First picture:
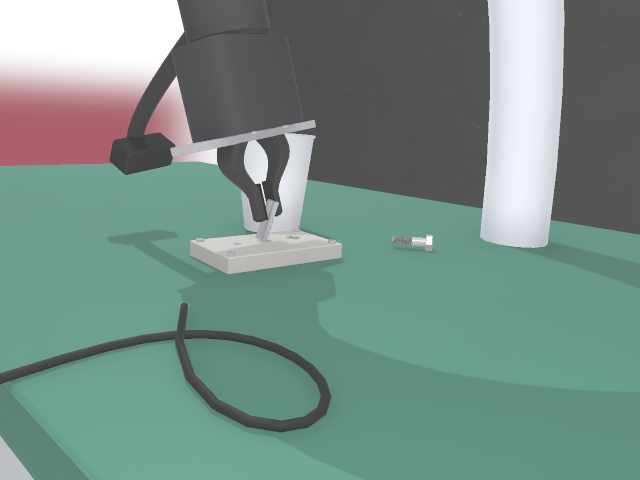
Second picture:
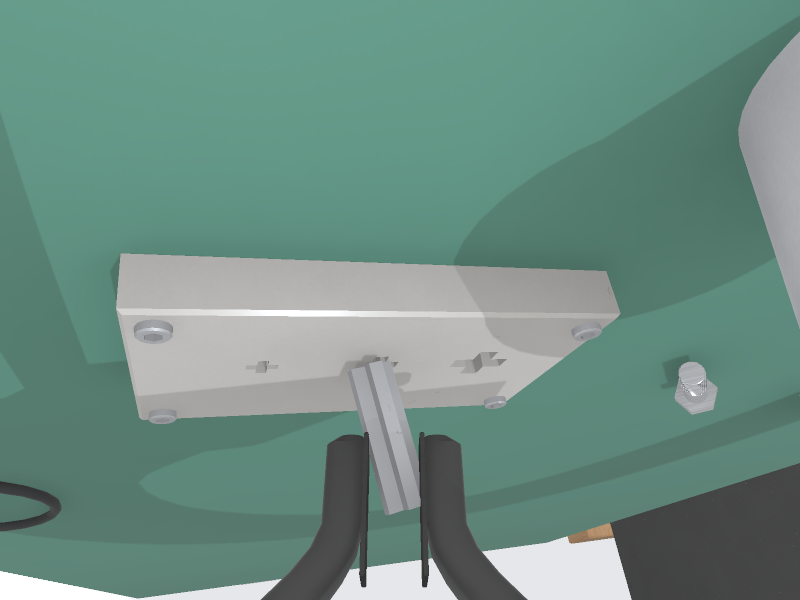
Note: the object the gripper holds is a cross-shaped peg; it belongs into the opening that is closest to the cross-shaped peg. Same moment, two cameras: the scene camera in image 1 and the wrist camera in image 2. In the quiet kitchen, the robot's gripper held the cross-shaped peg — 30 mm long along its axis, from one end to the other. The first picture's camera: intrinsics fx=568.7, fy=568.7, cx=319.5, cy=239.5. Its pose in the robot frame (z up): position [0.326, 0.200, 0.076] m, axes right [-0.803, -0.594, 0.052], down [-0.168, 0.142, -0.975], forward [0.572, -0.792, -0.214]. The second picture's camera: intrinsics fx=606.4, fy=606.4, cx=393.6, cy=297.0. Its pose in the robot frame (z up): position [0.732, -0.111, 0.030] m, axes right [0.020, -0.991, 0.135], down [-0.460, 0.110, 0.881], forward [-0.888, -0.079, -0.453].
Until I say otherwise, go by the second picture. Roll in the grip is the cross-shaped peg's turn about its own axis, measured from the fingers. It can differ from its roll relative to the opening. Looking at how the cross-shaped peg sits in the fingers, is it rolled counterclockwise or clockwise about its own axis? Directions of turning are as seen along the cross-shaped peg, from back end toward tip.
clockwise

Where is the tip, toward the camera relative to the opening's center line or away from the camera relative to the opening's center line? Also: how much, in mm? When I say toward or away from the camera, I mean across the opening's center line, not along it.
toward, 3.2 mm

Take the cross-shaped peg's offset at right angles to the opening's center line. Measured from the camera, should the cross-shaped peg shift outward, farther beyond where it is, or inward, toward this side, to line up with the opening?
Outward

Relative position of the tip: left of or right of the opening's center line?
left

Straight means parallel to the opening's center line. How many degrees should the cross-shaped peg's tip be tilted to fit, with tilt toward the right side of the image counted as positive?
8°

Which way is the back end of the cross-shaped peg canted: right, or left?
It's canted right.

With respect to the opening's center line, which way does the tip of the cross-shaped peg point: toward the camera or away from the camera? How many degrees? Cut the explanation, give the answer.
toward, 13°

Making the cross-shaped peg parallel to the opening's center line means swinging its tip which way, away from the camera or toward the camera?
away

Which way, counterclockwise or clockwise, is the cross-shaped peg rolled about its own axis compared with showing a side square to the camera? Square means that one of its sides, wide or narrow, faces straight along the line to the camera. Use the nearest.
clockwise

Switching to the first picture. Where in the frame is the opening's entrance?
(265, 240)

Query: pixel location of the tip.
(261, 238)

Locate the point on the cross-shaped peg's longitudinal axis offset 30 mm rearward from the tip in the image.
(273, 201)

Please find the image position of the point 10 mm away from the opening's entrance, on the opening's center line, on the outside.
(266, 227)

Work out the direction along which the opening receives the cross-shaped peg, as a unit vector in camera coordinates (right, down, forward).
[-0.05, 0.98, 0.21]

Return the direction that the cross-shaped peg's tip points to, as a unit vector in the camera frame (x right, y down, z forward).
[-0.32, 0.92, 0.22]

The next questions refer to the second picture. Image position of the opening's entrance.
(376, 365)

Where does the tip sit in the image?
(369, 366)

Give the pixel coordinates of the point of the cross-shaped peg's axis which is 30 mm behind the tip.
(407, 507)

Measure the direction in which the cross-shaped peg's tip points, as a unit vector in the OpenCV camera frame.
[-0.27, -0.93, 0.23]

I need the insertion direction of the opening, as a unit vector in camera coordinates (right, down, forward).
[-0.13, -0.88, 0.45]

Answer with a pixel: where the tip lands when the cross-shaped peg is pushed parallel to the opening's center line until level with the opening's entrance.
(368, 360)

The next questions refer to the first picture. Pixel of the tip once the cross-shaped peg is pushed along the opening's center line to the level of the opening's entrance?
(261, 240)
